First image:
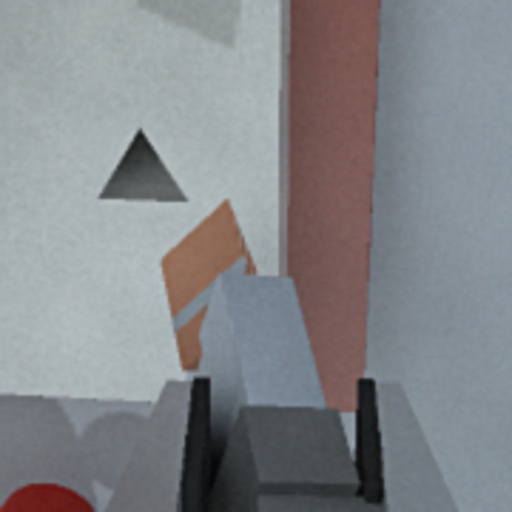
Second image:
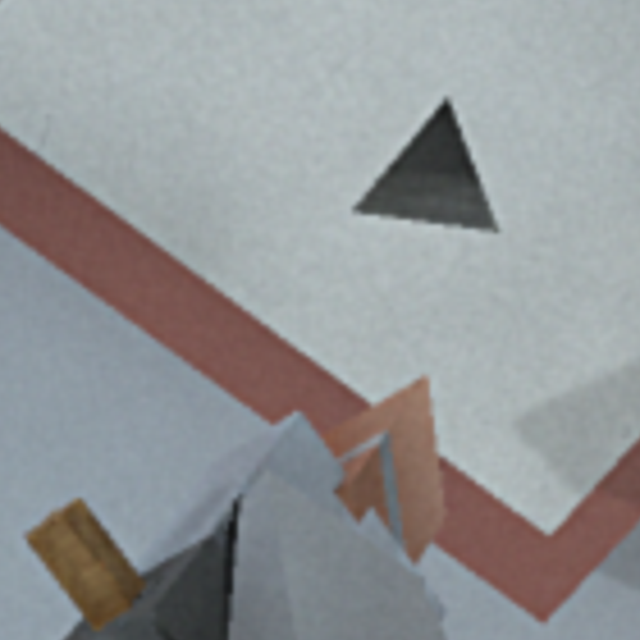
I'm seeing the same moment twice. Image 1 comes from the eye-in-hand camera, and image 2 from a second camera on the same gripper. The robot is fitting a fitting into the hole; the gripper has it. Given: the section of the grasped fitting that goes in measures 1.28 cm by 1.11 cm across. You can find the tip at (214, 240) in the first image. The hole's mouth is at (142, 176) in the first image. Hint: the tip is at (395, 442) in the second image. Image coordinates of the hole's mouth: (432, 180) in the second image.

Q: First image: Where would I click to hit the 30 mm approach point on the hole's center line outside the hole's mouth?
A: (105, 282)
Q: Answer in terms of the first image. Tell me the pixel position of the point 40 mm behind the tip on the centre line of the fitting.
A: (272, 480)
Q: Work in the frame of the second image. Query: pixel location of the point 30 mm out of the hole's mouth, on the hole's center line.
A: (457, 288)
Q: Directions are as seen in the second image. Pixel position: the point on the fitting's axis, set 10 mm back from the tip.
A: (357, 497)
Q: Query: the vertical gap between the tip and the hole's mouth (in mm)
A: 27.2 mm
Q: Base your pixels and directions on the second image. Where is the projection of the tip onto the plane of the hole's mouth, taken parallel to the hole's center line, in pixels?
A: (380, 330)
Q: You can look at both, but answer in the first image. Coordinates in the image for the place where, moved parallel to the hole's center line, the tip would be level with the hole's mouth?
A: (236, 147)
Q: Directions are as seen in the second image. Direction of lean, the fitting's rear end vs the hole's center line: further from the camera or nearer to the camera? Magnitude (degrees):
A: Further, 1°
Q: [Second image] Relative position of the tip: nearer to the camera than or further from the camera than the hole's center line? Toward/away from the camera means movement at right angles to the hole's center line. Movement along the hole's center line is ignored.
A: Further
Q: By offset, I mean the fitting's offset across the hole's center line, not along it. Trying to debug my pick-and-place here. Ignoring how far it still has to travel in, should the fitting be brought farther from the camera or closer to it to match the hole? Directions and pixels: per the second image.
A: Closer
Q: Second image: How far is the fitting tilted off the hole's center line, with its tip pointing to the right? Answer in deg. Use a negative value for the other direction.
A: 20
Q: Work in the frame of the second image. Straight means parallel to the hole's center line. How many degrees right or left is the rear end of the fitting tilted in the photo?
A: 20° left.
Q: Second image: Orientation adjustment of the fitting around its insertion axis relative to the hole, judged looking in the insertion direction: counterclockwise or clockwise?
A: counterclockwise
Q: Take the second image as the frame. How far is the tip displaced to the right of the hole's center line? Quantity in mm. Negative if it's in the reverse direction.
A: -6.9
